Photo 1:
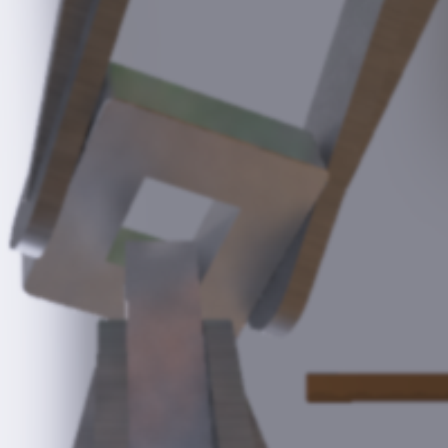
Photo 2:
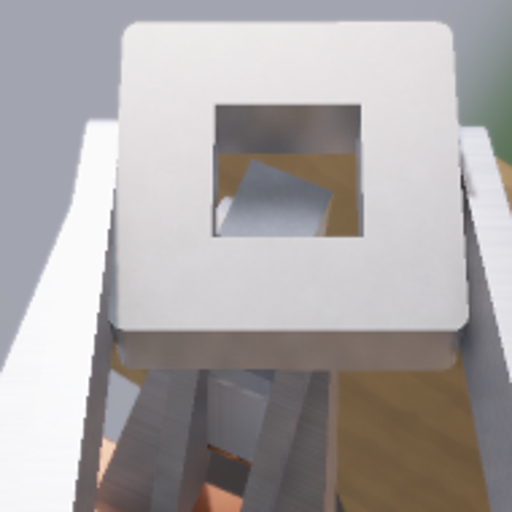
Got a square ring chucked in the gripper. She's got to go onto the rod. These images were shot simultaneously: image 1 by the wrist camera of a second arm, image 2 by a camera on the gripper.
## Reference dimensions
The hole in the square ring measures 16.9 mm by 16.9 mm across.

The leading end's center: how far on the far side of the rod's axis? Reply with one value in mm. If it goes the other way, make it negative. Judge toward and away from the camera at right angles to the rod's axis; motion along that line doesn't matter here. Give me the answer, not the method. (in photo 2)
-2.6
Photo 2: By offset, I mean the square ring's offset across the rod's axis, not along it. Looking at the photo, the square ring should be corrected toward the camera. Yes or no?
No
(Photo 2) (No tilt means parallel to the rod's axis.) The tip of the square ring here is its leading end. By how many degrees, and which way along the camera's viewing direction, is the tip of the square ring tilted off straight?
4.5° toward the camera
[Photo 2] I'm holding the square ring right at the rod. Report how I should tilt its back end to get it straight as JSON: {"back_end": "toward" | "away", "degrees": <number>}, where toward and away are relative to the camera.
{"back_end": "toward", "degrees": 4.5}
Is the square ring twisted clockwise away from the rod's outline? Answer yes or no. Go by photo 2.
No
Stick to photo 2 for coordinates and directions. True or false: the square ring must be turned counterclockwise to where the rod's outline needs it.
False
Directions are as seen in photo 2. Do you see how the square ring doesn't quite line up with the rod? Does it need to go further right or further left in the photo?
It needs to go further left.
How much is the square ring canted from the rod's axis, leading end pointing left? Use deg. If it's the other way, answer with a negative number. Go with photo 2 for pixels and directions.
-2.9
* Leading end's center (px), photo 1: [172, 235]
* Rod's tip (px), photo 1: [159, 268]
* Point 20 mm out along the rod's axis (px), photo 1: [156, 196]
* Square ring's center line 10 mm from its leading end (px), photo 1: [165, 202]
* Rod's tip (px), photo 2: [275, 213]
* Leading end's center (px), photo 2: [287, 216]
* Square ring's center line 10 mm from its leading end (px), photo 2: [287, 179]
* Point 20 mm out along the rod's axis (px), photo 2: [281, 151]
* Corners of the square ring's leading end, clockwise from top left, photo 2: [132, 76], [442, 76], [458, 371], [118, 370]
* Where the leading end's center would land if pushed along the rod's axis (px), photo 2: [285, 233]
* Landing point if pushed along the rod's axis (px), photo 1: [173, 258]
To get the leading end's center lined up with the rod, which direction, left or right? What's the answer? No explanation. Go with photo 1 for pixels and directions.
Left
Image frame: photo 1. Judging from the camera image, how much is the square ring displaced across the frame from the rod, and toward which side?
2.3 mm toward the right
